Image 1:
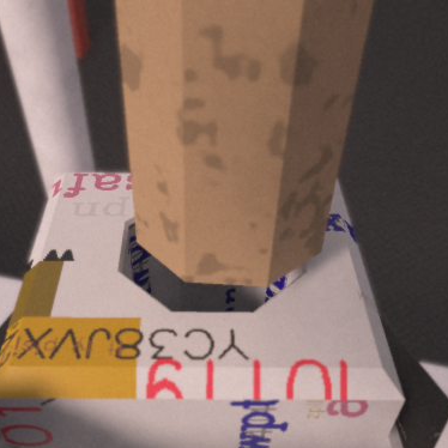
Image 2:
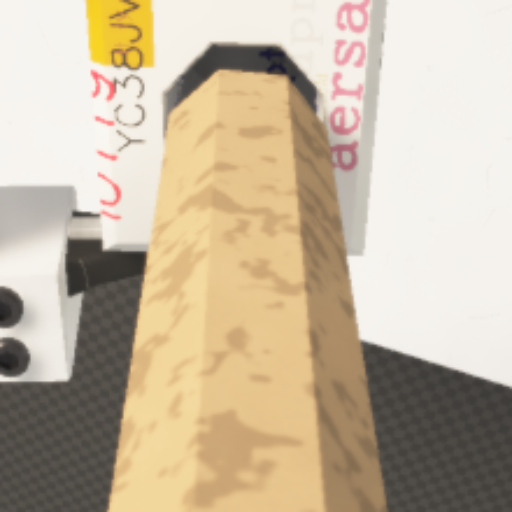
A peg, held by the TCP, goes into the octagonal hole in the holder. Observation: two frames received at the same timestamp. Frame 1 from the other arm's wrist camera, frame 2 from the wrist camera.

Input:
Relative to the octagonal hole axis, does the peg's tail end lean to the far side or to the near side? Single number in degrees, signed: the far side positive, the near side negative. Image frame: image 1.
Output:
1
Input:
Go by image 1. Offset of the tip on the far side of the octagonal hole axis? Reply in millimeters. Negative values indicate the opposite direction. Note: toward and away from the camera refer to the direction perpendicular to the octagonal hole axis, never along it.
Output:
0.3
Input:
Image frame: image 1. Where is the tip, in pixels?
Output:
(229, 223)
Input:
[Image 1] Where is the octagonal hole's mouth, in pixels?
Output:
(211, 245)
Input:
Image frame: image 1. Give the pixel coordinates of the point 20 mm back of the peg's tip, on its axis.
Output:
(239, 46)
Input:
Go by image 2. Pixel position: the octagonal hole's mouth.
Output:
(244, 129)
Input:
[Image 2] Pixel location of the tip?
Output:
(245, 153)
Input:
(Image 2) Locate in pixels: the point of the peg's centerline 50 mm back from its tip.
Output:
(245, 349)
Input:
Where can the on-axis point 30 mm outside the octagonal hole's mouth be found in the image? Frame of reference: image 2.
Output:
(239, 226)
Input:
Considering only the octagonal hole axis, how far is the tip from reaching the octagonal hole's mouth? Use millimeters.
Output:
3.1 mm
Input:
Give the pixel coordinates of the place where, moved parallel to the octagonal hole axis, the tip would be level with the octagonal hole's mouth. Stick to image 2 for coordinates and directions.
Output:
(246, 144)
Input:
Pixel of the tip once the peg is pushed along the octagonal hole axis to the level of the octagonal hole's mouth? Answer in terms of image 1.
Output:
(228, 244)
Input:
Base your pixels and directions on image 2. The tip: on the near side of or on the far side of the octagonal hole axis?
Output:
far side
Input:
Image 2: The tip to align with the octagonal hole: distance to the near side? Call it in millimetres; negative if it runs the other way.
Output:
2.0
